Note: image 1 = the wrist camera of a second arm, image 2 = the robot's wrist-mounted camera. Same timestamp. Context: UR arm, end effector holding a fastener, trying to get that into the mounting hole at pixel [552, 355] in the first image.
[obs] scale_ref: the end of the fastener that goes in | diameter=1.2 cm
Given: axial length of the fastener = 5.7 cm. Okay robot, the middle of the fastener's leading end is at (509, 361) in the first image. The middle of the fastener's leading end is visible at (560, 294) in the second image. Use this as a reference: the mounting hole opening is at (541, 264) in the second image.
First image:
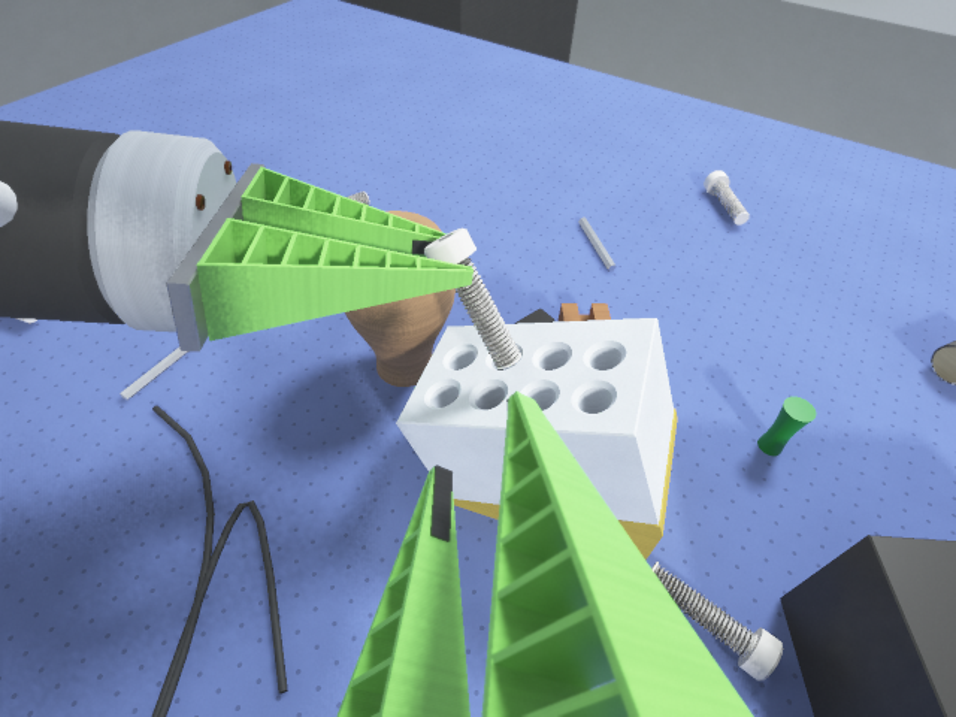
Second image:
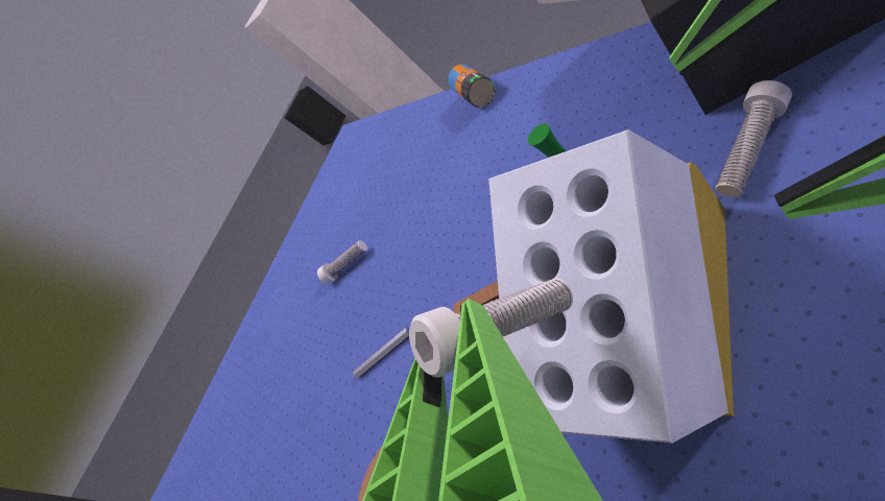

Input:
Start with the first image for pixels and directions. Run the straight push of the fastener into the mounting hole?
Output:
Not yet. Swing the fastener's tail end 5° right and 20° towards the camera, pivoting on its tip. Shift the fastener 0.0176 m right and 0.0043 m away from the camera. Then guide it straight in.
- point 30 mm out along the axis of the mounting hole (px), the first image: (532, 301)
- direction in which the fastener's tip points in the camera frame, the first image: [0.46, 0.83, 0.31]
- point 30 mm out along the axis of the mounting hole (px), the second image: (491, 259)
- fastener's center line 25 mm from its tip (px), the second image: (507, 315)
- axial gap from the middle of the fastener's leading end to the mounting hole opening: 0.0094 m
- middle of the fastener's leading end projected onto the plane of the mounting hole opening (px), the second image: (574, 294)
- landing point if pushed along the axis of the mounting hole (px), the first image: (515, 377)

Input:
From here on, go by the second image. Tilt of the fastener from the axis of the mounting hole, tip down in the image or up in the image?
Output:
up

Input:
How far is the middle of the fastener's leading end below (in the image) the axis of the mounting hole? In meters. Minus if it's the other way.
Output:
0.0104

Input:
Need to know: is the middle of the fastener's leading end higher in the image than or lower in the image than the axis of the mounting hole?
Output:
lower
